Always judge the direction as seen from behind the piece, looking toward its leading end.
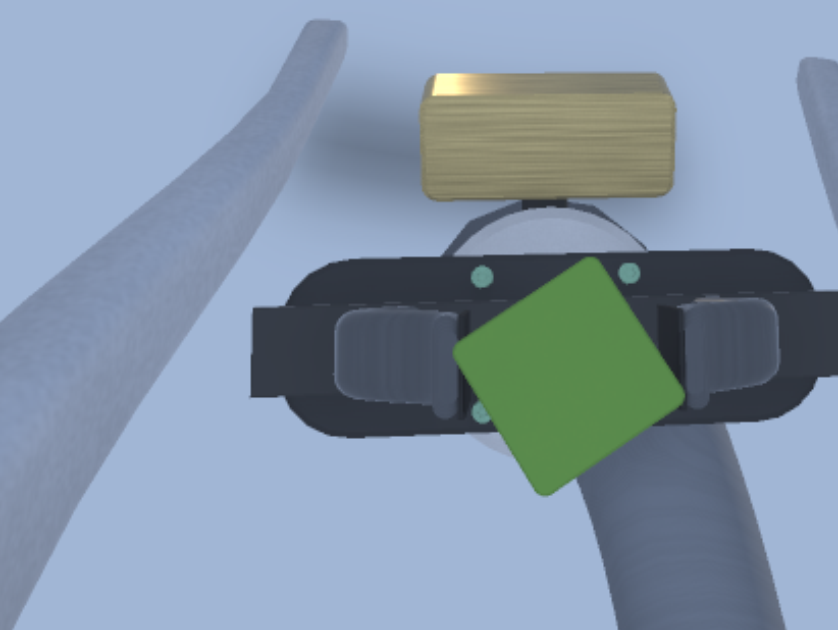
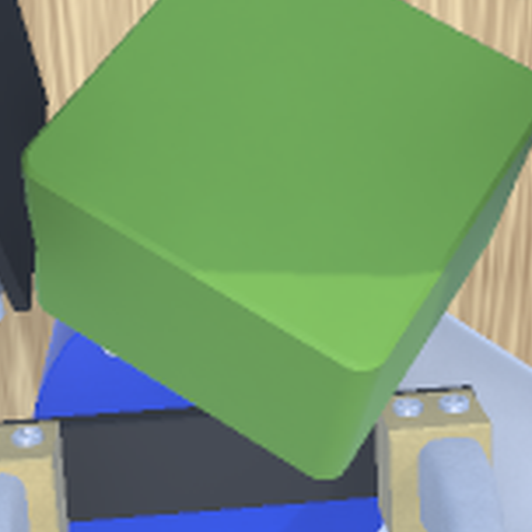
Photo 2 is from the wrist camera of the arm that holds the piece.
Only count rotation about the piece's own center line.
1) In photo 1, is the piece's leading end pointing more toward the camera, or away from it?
Toward
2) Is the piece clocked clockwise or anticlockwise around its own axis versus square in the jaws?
Clockwise
